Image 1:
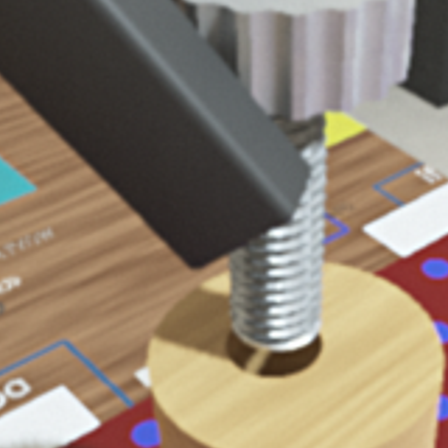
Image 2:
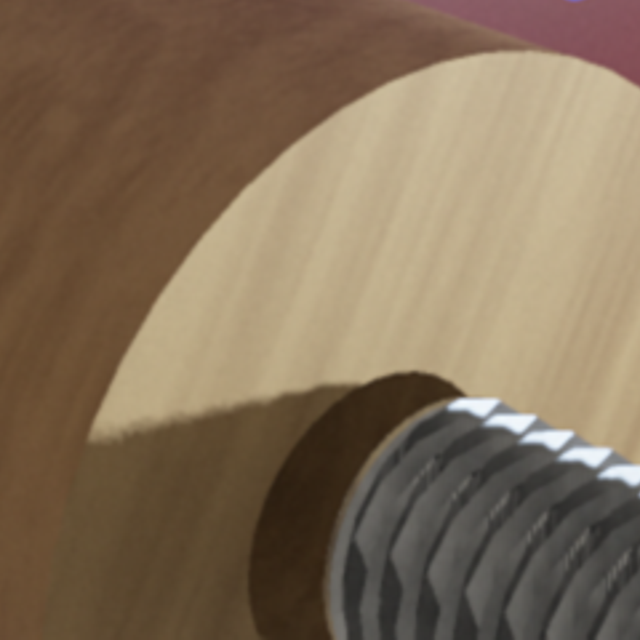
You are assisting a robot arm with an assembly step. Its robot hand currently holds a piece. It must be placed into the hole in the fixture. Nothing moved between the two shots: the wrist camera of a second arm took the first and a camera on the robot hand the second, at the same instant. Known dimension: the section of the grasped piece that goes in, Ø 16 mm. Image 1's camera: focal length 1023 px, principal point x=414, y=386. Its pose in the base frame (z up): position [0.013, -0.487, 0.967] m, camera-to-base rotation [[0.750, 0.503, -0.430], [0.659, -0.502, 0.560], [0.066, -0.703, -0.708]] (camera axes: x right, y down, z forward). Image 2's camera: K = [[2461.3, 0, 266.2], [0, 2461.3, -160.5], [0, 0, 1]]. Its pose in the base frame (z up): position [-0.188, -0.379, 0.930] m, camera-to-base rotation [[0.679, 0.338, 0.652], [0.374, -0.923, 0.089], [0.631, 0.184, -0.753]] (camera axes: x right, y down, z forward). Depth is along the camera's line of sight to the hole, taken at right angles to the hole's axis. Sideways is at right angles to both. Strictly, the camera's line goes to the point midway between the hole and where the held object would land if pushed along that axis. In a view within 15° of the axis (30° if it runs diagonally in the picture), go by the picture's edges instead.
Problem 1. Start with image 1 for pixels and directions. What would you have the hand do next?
Swing the piece's back end 2.1 degrees toward the camera, pivoting on its leading end. Shift the piece 0.5 mm left and 0.9 mm toward the camera. Then guide it straight in.
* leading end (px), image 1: x=276, y=323
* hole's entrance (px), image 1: x=274, y=344
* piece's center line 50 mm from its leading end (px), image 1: x=274, y=50
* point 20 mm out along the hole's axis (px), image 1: x=270, y=254
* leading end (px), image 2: x=431, y=539
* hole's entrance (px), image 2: x=374, y=527
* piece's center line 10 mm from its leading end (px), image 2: x=573, y=613
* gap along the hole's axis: 4.1 mm
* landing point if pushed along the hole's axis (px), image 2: x=377, y=508
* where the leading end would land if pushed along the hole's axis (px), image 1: x=277, y=340
